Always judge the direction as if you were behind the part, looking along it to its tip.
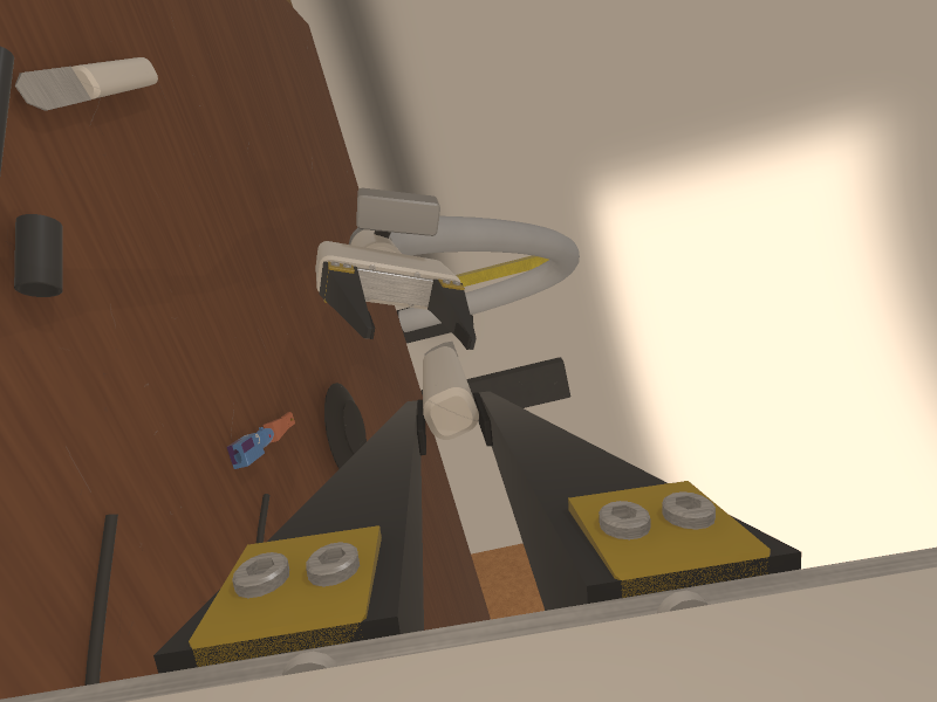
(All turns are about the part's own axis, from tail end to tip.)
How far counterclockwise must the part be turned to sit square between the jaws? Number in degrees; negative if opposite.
-18
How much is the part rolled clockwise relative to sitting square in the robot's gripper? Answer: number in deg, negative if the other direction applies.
-18
